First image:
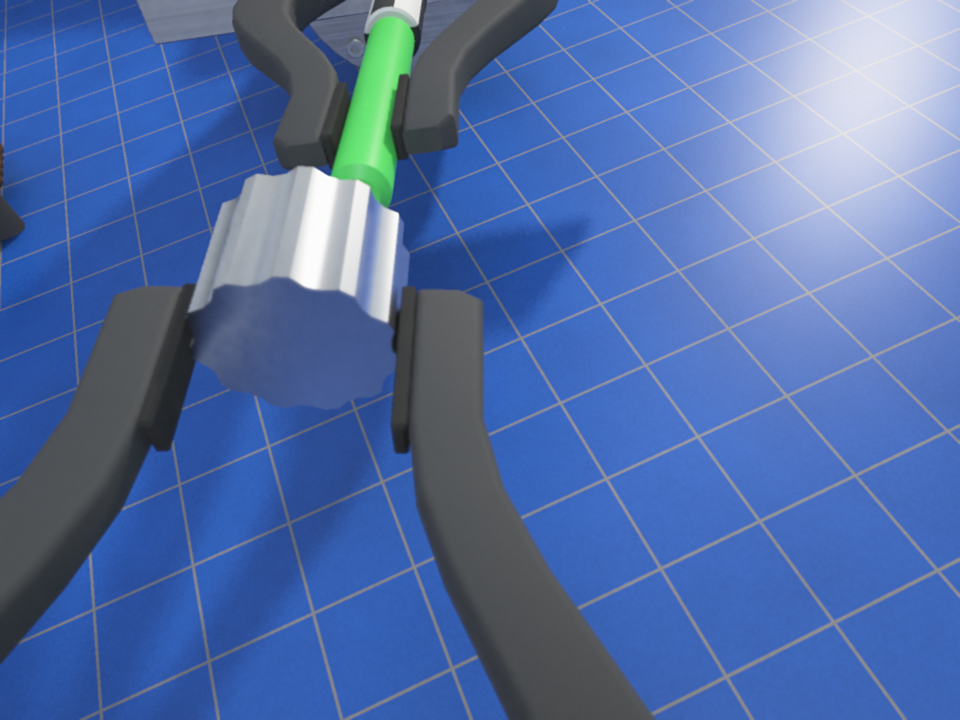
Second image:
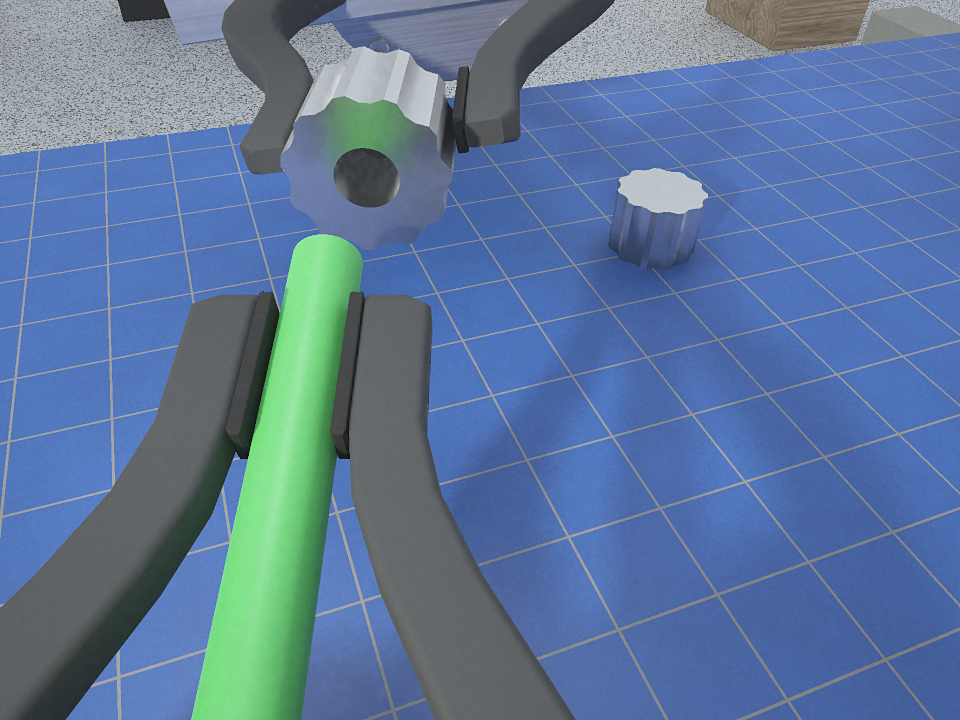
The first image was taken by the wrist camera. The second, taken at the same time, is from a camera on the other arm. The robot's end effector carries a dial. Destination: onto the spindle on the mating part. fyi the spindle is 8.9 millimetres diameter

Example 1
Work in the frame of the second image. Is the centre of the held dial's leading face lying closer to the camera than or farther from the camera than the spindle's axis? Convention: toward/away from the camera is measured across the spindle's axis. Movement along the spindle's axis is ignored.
closer
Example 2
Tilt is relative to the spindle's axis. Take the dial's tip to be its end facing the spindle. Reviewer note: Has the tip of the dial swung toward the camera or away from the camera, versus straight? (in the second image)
The tip has swung 8.7° toward the camera.
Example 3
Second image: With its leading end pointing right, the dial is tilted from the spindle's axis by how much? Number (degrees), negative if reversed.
-4.1
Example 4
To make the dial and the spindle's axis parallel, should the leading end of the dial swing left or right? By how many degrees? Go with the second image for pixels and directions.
4.1° right
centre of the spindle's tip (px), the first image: (359, 197)
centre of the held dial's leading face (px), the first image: (315, 243)
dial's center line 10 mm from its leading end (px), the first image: (304, 302)
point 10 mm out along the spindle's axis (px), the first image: (350, 237)
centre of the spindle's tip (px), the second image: (329, 252)
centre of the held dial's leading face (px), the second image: (366, 178)
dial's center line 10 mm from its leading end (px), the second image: (376, 145)
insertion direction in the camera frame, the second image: [0.00, 0.79, -0.62]
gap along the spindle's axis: 12.9 mm
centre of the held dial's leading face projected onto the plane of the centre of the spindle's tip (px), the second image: (357, 242)
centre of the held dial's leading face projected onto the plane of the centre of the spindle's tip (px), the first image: (329, 190)
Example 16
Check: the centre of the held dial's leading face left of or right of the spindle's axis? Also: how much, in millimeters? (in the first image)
4.2 mm left
